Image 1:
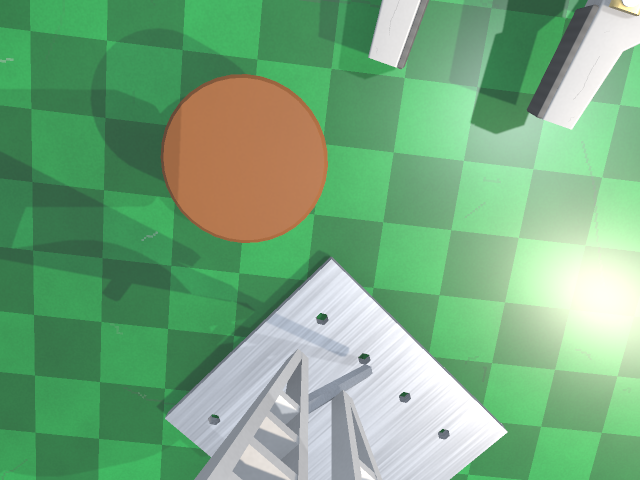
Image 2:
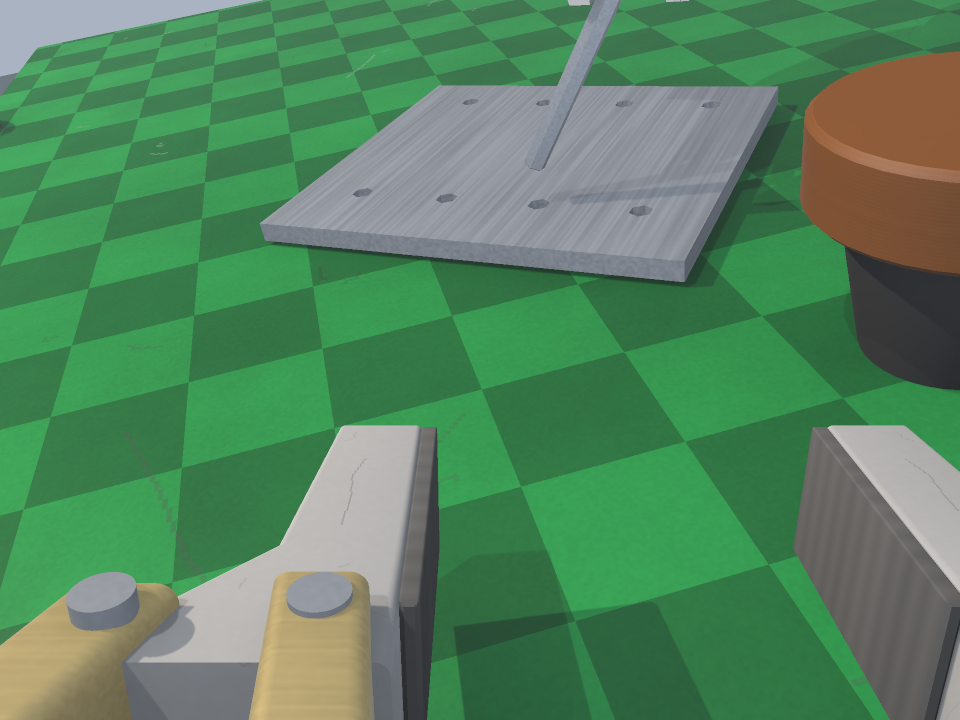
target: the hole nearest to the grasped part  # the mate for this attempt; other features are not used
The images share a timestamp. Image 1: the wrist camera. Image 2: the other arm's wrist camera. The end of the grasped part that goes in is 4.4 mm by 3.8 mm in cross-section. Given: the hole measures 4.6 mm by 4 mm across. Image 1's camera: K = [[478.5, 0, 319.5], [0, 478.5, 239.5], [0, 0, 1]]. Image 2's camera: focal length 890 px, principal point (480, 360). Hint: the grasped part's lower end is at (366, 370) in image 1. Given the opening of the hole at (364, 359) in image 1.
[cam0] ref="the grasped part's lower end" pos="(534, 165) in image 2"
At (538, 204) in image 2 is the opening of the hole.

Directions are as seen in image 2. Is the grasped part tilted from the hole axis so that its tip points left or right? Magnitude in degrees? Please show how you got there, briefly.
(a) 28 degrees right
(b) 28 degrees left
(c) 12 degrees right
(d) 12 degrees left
Tip at (534, 165)
30 mm back along its center line: (599, 20)
If it were straight, that would be at (514, 5)
The difference has a component of 82.5 px right
At about 5.8 px/mm, that's 82.5 / 5.8 = 14.2 mm
Its back end leans asin(14.2 / 30) = 28° that way, so its tip points left
Final answer: b
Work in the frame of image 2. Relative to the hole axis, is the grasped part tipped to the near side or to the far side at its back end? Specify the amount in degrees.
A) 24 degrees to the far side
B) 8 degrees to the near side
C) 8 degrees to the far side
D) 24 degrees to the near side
B
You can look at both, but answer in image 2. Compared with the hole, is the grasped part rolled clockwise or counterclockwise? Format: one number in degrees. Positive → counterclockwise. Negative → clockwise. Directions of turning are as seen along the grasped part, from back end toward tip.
0
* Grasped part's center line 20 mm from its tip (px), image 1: (345, 382)
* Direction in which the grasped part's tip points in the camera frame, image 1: [0.40, 0.07, 0.91]
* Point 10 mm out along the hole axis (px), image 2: (533, 157)
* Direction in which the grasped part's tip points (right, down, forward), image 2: [-0.34, 0.70, 0.63]
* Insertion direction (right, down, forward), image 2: [0.15, 0.81, 0.57]
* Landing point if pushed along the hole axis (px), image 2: (538, 204)
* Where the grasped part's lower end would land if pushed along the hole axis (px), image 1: (364, 359)
